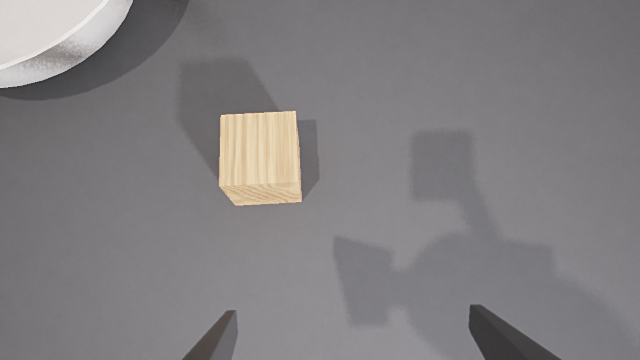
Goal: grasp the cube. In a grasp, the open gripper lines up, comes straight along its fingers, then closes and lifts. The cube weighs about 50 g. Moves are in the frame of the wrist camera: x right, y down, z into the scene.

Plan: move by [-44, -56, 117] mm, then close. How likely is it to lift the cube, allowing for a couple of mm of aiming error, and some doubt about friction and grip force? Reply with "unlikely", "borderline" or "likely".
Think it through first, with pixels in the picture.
Open fingertips: [206, 155] and [320, 153]
Their height above the table: 31 mm
Way in: clear.
The fingers overlap it by 17 mm from their tips.
Width at the pads: 43 mm
Once gripped, the pads press on it head-on.
Weight: about 50 g
Center of mass: [263, 161]
The pads can hold that.
Answer: likely
